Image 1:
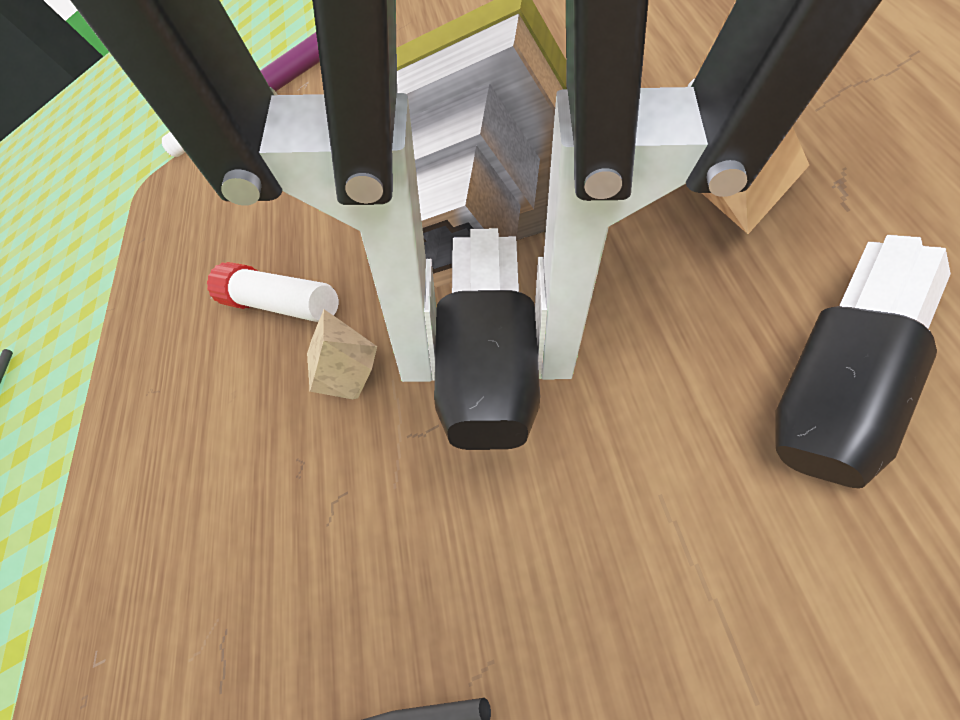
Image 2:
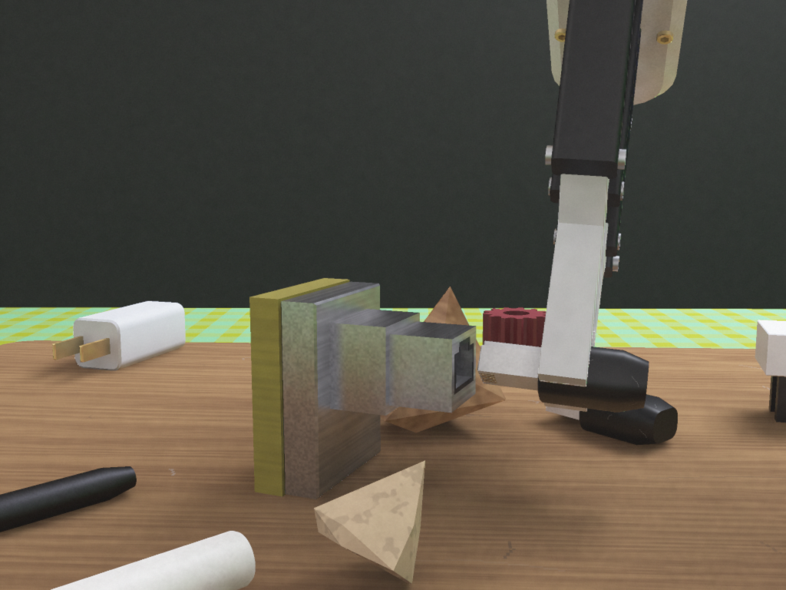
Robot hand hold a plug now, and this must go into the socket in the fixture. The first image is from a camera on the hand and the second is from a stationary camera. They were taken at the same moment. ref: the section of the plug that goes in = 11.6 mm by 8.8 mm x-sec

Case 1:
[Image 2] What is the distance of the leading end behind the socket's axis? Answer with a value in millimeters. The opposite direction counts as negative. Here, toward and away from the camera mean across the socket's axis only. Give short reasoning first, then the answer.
Image 2: leading end at (481, 364), socket at (464, 367)
Image 1: leading end at (484, 248), socket at (449, 249)
Let g be the gap along the axis, d the offset away from image 2's camera, and s the offset downward in image 2
s ≈ -1.2 mm
In image 2 it looks 4.3 mm out along the axis: 0.95 g + 0.31 d = 4.3
In image 1 it looks 6.4 mm across the axis (right is positive): 0.9 d + 0.44 s = 6.4
Solving: g = 2.0 mm, d = 7.7 mm
Answer: 7.7
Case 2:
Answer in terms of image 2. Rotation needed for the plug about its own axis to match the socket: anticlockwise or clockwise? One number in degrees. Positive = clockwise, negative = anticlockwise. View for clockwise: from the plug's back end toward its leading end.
-30
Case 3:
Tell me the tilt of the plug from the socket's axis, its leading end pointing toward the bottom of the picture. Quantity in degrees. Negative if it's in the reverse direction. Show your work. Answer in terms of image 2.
Leading end at (481, 364)
30 mm back along its center line: (604, 379)
If it were straight, that would be at (603, 375)
The difference has a component of 3.7 px toward the bottom of the picture
At about 4.19 px/mm, that's 3.7 / 4.19 = 0.9 mm
Its back end leans asin(0.9 / 30) = 2° that way, so its leading end points toward the top of the picture
Answer: -2
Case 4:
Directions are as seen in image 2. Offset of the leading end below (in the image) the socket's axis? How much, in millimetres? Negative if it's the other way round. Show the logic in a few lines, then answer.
Leading end at (481, 364), socket at (464, 367)
Gap along the axis ≈ 2.0 mm
Pushed straight in, it lands at (474, 363)
Its miss has a component of 5.0 px toward the top of the picture
Scale that way ≈ 4.06 px/mm
Offset = 5.0 / 4.06 = 1.2 mm
Answer: -1.2
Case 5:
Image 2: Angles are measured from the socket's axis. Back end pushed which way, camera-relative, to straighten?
Toward the camera.
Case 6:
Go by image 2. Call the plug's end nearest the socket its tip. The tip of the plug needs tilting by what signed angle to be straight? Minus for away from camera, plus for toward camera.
-8°
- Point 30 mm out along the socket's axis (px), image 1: (424, 379)
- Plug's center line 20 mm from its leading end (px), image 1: (486, 334)
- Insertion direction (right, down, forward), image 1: [0.13, -0.83, 0.55]
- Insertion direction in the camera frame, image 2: [-0.92, -0.06, 0.38]
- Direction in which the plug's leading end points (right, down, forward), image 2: [-0.96, -0.10, 0.26]
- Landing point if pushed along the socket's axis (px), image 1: (485, 240)
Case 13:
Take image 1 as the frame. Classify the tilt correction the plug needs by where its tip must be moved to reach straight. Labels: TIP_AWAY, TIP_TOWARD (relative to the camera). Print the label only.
TIP_TOWARD
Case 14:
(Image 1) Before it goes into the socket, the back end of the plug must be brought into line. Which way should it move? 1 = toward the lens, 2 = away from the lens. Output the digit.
2
